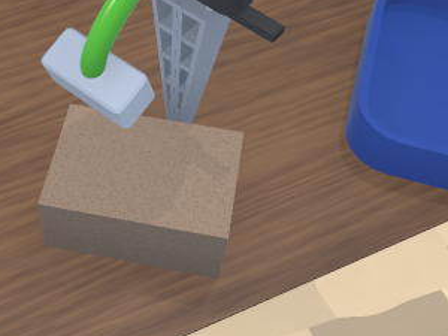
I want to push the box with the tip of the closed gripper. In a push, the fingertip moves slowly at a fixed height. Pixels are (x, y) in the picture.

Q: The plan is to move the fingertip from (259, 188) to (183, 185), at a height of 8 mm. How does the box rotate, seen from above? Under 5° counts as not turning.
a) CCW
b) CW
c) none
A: a
